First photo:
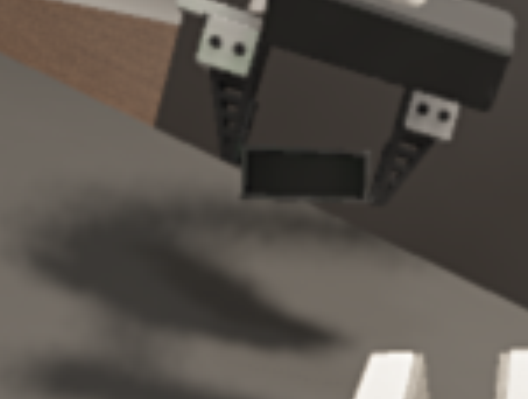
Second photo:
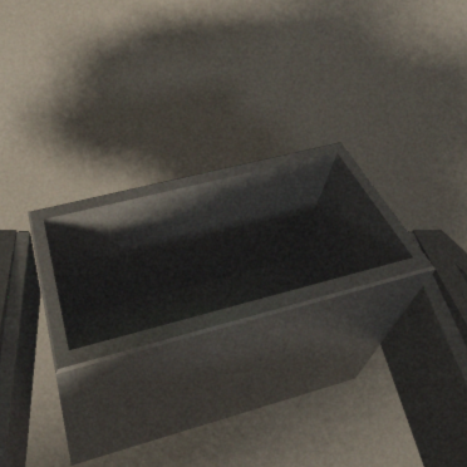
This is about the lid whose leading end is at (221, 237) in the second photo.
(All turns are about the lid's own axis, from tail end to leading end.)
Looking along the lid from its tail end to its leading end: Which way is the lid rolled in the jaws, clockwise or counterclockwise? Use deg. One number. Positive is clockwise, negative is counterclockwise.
14.5
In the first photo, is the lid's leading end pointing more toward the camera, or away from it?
Toward
